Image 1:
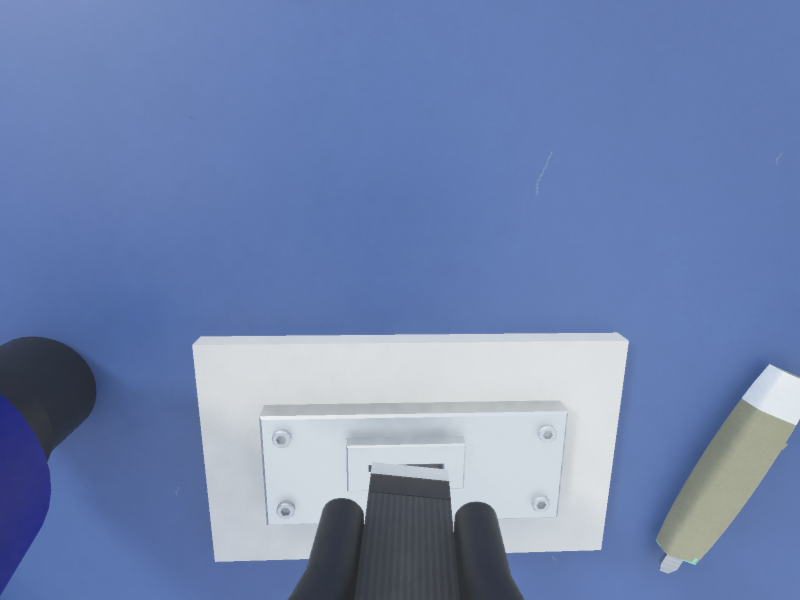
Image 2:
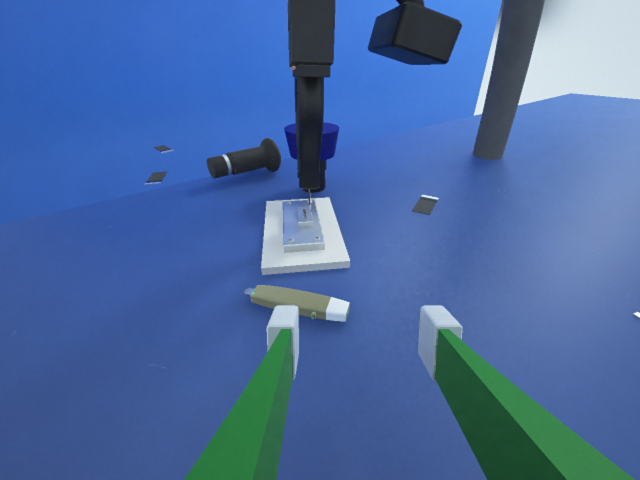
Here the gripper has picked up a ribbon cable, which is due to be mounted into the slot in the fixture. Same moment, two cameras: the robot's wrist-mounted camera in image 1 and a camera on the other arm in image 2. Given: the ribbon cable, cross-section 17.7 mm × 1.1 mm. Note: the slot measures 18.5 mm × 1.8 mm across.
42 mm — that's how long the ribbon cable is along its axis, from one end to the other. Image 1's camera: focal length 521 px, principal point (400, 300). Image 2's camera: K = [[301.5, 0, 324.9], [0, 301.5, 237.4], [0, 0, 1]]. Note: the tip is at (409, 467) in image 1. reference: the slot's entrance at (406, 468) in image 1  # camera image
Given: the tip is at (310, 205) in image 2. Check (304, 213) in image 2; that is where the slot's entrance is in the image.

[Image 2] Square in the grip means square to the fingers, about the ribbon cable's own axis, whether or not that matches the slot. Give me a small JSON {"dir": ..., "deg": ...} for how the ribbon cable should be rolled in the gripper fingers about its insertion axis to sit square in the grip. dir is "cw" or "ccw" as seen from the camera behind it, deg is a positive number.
{"dir": "ccw", "deg": 5}

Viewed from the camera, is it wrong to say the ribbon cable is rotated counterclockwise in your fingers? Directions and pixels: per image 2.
Yes

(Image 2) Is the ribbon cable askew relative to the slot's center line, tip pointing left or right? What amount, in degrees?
4° right

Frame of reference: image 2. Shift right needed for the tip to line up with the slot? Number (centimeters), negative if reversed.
-0.5

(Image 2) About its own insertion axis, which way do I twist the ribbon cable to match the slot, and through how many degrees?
Counterclockwise, through 5 degrees.

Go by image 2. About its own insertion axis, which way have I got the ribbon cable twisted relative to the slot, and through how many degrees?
Clockwise, through 5 degrees.
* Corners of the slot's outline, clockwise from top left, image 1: (368, 466), (443, 464), (443, 471), (369, 472)
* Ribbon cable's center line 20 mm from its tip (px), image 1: (408, 532)
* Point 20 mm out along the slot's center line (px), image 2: (303, 192)
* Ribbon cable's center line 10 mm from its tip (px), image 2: (309, 194)
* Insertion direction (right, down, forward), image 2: [0.00, 0.84, 0.54]
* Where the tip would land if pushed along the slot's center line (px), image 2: (310, 213)
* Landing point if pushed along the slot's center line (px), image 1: (407, 449)

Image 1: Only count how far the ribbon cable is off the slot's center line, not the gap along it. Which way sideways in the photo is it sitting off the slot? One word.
right

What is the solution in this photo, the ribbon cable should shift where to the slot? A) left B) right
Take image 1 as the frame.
A
